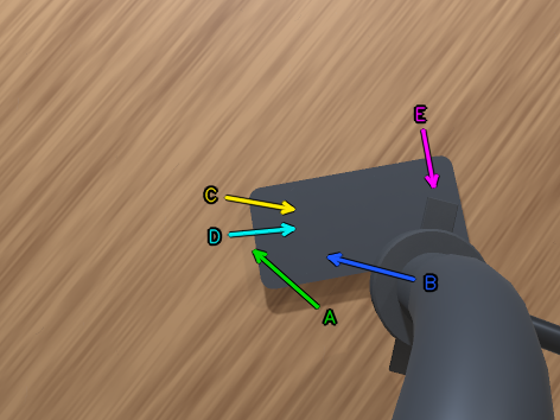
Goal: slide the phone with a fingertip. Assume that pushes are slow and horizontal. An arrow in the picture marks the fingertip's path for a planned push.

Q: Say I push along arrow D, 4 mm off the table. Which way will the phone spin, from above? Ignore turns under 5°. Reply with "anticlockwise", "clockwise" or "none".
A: none
